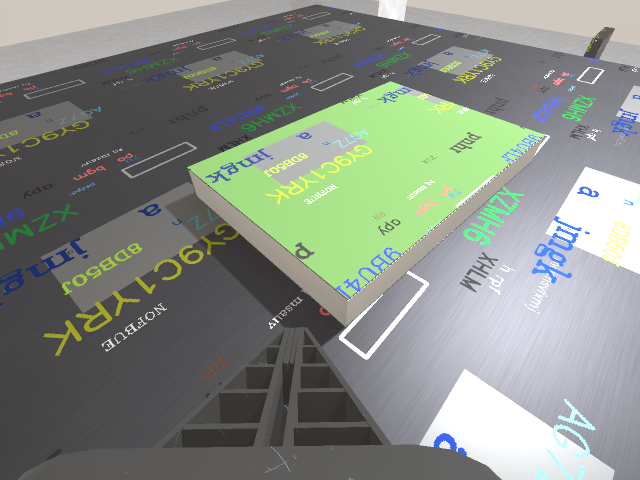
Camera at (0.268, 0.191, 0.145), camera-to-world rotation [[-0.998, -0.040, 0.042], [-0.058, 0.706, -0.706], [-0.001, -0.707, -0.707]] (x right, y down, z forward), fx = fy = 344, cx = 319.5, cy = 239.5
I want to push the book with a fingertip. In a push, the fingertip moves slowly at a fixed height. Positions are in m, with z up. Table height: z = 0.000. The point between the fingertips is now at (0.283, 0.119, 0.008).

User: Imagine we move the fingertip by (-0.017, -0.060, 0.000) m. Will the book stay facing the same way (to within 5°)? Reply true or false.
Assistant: true

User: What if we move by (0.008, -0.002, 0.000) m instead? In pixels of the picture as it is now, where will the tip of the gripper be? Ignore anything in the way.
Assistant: (277, 339)

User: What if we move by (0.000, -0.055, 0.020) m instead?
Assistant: (304, 225)

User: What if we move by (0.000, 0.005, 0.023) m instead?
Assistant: (290, 326)

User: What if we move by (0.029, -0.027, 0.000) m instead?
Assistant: (242, 291)

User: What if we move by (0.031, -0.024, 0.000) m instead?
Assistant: (235, 295)

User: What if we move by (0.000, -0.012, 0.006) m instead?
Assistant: (297, 313)
